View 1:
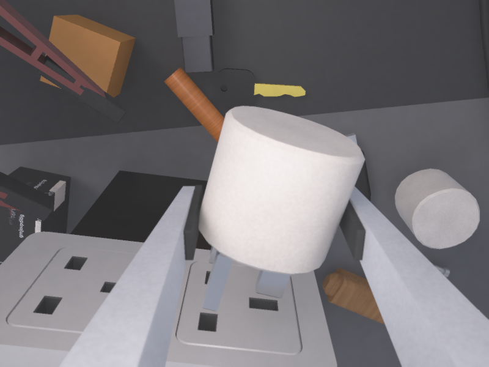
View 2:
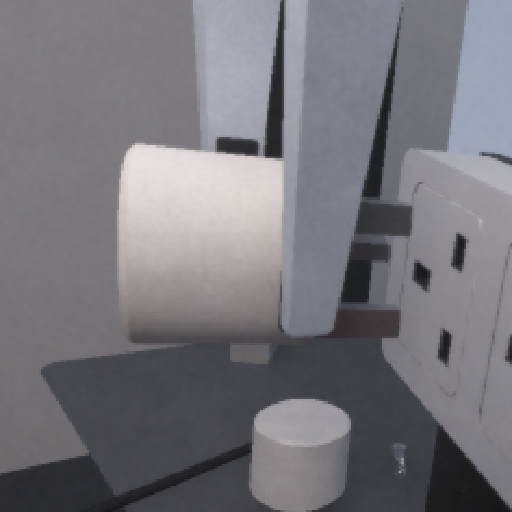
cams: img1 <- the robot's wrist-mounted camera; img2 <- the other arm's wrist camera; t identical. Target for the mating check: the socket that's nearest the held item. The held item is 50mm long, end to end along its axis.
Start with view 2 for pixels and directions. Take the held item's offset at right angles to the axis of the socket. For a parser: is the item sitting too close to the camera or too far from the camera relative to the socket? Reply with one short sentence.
It is too close to the camera.

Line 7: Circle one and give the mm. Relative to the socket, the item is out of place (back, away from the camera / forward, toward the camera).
Forward, toward the camera, 2.2 mm

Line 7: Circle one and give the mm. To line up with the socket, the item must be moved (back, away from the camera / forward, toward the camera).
Back, away from the camera, 2.2 mm

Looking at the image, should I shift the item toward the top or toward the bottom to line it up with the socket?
Shift it toward the bottom of the image.

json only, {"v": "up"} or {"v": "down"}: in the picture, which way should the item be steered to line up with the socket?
{"v": "down"}

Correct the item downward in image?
Yes

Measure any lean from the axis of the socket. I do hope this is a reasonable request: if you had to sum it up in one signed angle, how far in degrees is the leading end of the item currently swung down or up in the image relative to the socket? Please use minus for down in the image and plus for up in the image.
-2°

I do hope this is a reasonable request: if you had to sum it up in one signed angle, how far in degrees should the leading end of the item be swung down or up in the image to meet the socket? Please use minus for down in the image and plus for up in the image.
+2°

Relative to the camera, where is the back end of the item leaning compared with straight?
Away from the camera
